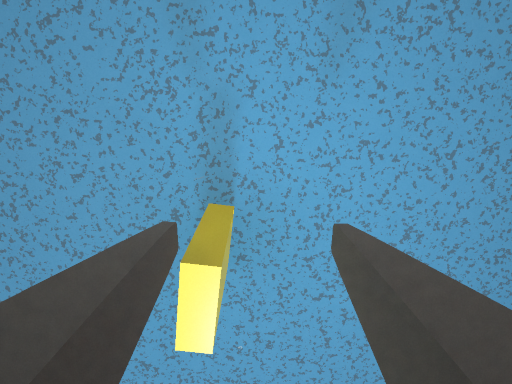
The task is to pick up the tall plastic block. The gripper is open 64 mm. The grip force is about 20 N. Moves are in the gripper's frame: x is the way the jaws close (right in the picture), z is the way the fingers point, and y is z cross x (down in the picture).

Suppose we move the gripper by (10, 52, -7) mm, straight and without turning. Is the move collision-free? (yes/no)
no

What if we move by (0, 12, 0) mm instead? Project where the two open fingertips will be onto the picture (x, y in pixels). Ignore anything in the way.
(179, 261) and (329, 262)

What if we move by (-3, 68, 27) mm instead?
(192, 325) and (304, 326)

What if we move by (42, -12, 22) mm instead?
(277, 194) and (411, 195)

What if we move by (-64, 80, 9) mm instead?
(68, 367) and (191, 368)

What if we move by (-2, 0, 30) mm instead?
(188, 210) and (313, 211)

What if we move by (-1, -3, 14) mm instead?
(182, 215) and (321, 216)

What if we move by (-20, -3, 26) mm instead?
(151, 207) and (280, 209)

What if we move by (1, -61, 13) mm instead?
(178, 80) and (338, 82)
